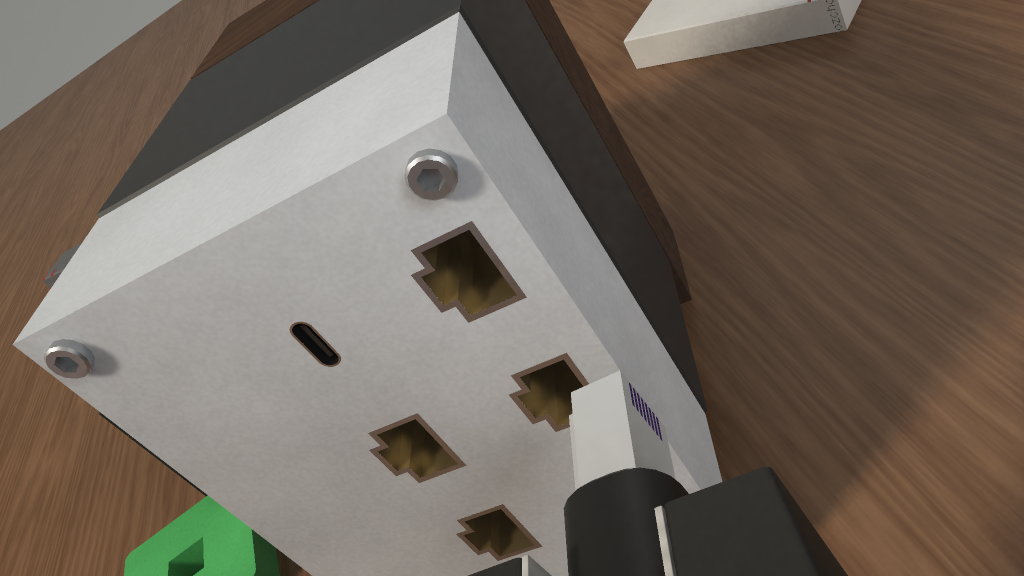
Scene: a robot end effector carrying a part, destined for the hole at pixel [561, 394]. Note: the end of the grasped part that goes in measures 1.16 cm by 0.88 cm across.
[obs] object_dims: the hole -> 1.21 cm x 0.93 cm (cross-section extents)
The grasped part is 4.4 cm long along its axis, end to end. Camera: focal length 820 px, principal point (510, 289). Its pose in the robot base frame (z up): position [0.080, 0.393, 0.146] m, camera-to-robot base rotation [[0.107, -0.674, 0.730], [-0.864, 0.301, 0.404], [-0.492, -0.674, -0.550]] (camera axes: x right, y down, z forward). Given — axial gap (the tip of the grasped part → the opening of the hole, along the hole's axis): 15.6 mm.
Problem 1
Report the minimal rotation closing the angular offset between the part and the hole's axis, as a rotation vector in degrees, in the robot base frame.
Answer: [0, 0, 0]

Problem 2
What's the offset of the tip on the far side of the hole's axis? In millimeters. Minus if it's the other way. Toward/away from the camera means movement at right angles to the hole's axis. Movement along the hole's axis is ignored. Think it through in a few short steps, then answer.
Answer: Tip at (618, 408), hole at (561, 394)
Gap along the axis ≈ 15.6 mm
Pushed straight in, it lands at (606, 322)
Its miss has a component of 66.4 px towards the camera
Scale that way ≈ 5.11 px/mm
Offset = 66.4 / 5.11 = 13.0 mm
=> -13.0

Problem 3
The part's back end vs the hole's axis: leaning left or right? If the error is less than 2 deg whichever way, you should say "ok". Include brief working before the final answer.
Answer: Tip at (618, 408)
20 mm back along its center line: (640, 553)
If it were straight, that would be at (639, 554)
The difference has a component of 1.2 px right
At about 9.89 px/mm, that's 1.2 / 9.89 = 0.1 mm
Its back end leans asin(0.1 / 20) = 0° that way
=> ok

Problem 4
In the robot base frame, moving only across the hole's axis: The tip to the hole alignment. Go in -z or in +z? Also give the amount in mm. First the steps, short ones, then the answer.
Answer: Move right ≈ -7.4 mm, along [0.12, -0.92, -0.38]
Move away from the camera ≈ 13.0 mm, along [-0.05, 0.37, -0.93]
z: -7.4 × -0.38 + 13.0 × -0.93 = -9.3 mm
=> 9.3 mm -z

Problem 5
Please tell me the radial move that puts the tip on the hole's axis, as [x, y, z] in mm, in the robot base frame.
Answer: [-1.5, 11.6, -9.3]

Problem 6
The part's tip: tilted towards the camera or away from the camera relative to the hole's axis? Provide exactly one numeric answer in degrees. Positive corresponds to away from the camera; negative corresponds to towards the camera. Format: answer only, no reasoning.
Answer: 0

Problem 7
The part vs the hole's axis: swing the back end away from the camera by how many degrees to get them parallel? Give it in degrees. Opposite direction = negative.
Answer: 0

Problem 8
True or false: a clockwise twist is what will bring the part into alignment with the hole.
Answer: True

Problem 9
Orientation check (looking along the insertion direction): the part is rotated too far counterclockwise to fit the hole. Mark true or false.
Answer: True

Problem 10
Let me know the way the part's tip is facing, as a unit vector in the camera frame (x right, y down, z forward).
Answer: [-0.01, -0.63, 0.78]

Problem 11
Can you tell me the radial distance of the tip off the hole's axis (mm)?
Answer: 14.9
